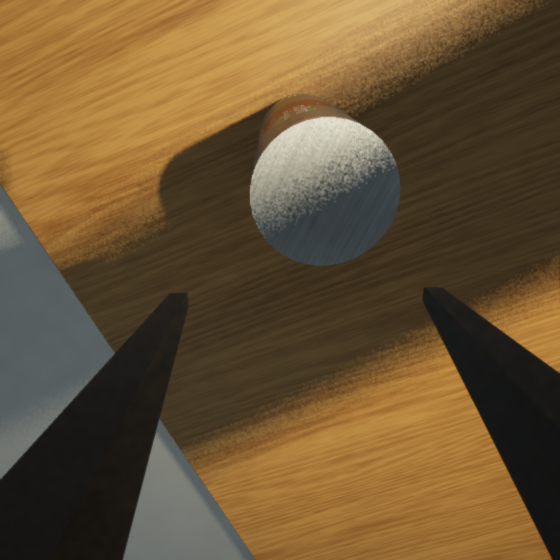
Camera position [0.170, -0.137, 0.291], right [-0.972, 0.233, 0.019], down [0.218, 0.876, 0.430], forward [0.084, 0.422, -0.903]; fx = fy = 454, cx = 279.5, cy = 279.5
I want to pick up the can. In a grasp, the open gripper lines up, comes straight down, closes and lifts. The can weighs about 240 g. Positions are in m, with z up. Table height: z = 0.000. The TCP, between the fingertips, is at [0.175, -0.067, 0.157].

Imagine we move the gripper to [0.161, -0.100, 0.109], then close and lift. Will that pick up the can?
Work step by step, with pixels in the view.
Open fingertips: [216, 159] and [414, 155]
Their height above the table: 0.109 m
Way in: clear.
The fingers overlap it by 0.025 m from their tips.
Width at the pads: 0.051 m
Once gripped, the pads press on it about 10° from head-on.
Weight: about 240 g
Center of mass: [310, 160], 0.009 m horizontally from the middle of where it's gripped
The pads can hold that.
Answer: Yes

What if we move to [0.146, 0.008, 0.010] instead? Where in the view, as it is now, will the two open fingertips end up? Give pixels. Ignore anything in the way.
[298, 283] and [411, 280]
